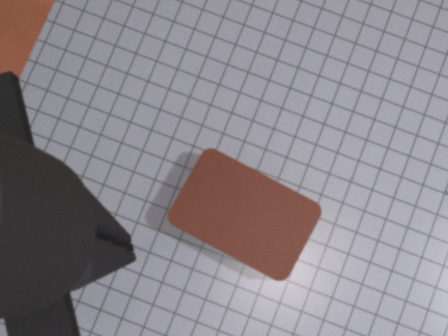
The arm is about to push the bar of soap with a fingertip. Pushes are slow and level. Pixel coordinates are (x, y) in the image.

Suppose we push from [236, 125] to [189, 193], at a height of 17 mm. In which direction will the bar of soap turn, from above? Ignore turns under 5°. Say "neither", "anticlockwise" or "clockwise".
anticlockwise

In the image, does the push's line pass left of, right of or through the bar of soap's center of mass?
Left of it

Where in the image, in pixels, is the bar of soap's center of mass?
[246, 216]

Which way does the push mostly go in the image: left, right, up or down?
down
